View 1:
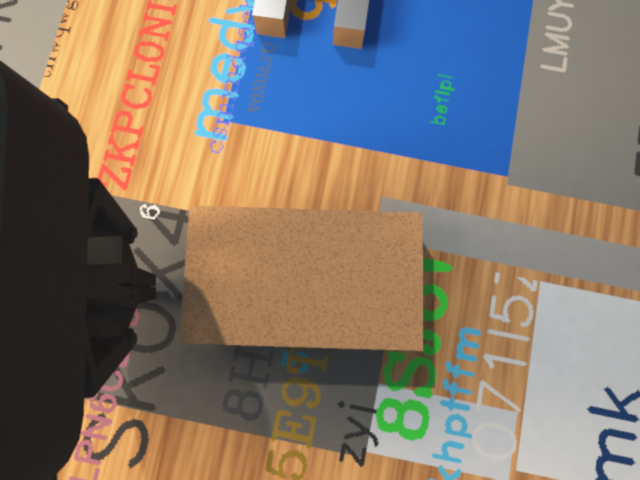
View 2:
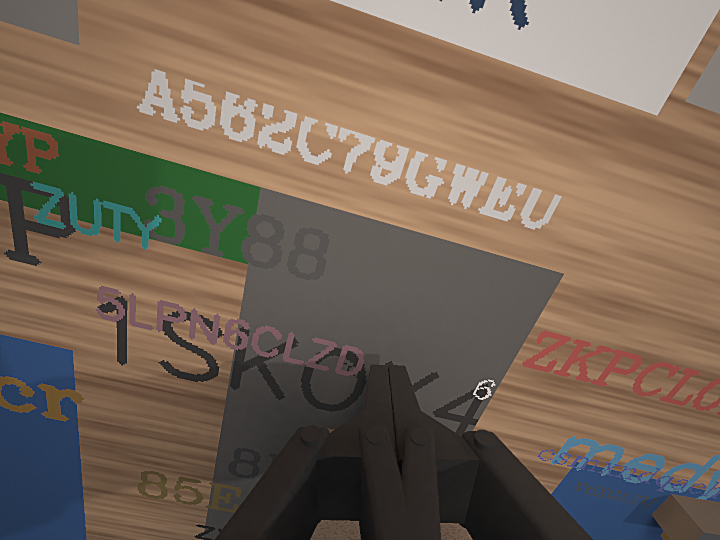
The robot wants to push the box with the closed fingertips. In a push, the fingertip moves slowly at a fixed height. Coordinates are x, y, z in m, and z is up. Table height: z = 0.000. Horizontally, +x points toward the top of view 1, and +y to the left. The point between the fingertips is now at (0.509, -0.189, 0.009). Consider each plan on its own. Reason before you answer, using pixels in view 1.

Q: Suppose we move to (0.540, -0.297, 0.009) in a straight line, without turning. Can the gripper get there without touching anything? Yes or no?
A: Path of the gripper's tip: (129, 288) to (367, 222)
Height above the table: 0.009 m to 0.009 m
After 0.018 m, a finger hits the box at (184, 293).
Answer: No

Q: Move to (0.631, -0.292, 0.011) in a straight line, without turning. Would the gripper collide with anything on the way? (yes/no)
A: Path of the gripper's tip: (129, 288) to (355, 35)
Height above the table: 0.009 m to 0.011 m
After 0.027 m, a finger hits the box at (186, 255).
Answer: yes
